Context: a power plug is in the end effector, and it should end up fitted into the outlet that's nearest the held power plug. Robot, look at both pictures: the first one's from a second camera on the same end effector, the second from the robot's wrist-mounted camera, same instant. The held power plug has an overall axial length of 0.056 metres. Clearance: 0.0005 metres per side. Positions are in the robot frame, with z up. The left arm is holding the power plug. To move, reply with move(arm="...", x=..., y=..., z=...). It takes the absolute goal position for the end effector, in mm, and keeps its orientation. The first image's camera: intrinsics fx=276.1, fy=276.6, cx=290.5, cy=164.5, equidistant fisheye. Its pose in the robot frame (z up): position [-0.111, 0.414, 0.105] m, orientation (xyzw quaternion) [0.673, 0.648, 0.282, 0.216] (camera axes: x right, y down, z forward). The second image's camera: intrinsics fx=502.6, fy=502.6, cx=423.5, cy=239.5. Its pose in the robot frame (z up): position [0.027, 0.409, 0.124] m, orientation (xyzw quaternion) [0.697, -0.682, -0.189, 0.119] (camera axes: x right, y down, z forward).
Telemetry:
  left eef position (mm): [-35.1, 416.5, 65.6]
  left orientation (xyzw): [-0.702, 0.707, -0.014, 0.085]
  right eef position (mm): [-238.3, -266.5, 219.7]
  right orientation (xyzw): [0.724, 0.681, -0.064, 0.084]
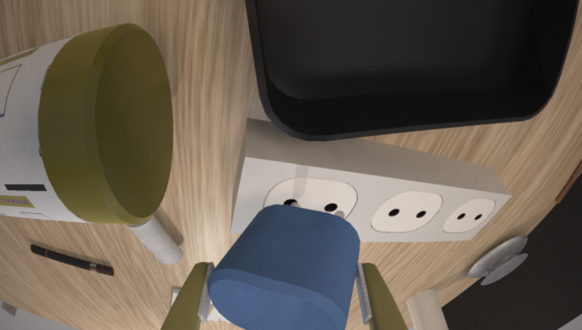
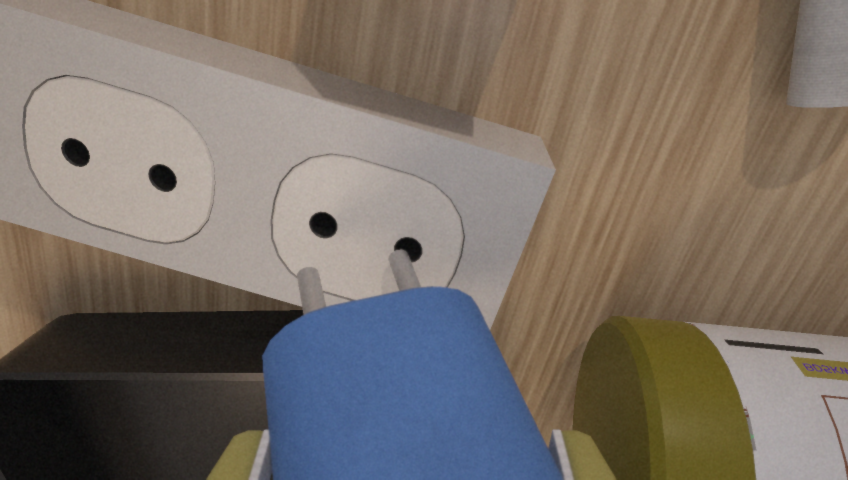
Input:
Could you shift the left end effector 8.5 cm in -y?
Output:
move(arm="left", x=-35.1, y=331.5, z=65.6)
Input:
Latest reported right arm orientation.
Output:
[0.724, 0.681, -0.064, 0.084]
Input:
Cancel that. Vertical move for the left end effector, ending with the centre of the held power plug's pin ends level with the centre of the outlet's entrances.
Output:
move(arm="left", x=-35.1, y=416.5, z=60.0)
